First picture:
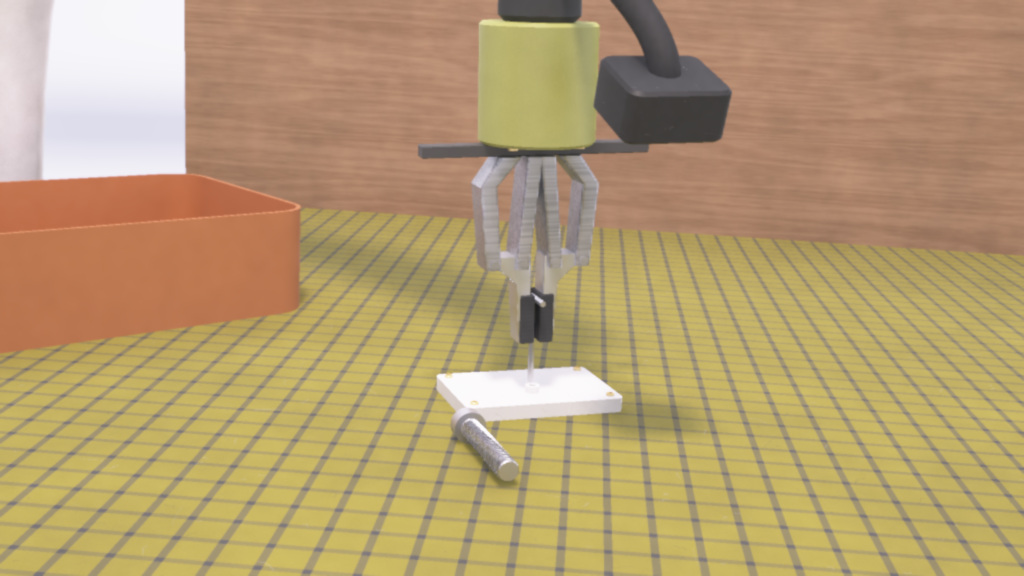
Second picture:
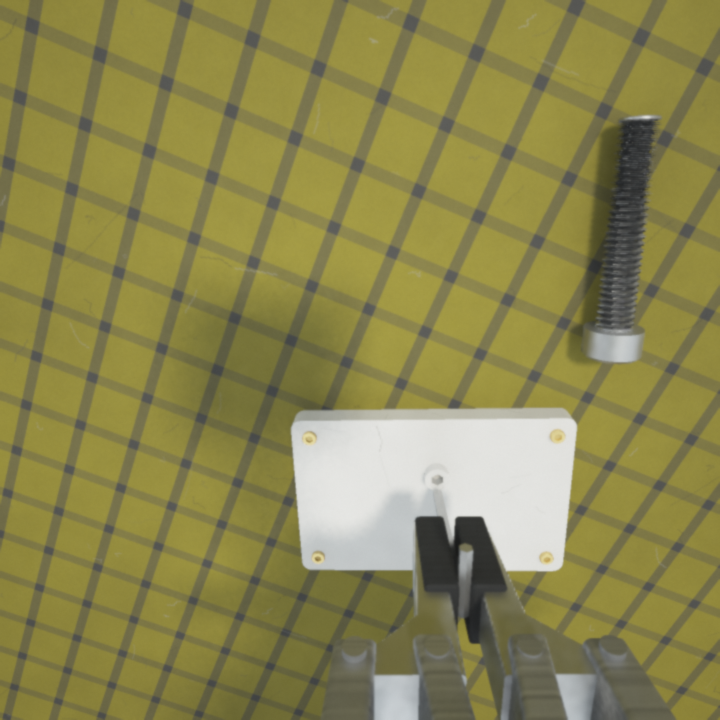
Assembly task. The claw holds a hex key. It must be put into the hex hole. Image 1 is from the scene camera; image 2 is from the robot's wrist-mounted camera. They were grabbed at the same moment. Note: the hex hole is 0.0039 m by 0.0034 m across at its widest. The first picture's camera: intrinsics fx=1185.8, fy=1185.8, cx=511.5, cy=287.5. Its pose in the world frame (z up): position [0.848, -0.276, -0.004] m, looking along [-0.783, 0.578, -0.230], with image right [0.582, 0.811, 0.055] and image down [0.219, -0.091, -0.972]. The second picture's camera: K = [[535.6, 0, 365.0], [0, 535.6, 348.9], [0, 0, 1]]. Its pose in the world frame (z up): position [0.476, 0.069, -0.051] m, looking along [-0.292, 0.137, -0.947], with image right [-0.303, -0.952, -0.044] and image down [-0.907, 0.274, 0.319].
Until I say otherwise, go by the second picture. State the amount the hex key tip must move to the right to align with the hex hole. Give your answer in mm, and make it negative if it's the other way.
0.6
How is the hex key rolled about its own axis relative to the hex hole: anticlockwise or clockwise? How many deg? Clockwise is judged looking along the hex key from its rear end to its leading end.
Clockwise, 1 deg
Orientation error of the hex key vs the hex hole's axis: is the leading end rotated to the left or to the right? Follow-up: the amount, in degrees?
Left, 2 deg
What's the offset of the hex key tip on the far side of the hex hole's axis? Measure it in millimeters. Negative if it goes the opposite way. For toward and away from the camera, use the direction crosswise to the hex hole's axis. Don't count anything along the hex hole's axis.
3.5
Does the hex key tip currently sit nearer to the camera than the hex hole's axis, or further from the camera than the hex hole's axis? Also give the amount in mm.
Further, 3.5 mm
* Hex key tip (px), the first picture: (530, 380)
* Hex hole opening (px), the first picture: (532, 385)
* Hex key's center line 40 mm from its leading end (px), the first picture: (532, 306)
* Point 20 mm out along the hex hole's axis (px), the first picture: (534, 347)
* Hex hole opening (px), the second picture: (437, 480)
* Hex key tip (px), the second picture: (437, 492)
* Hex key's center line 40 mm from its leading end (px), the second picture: (458, 590)
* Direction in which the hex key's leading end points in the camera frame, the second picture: [0.00, -0.31, 0.95]
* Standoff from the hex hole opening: 1.2 mm
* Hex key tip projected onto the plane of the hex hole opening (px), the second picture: (436, 490)
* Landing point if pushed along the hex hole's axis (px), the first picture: (530, 382)
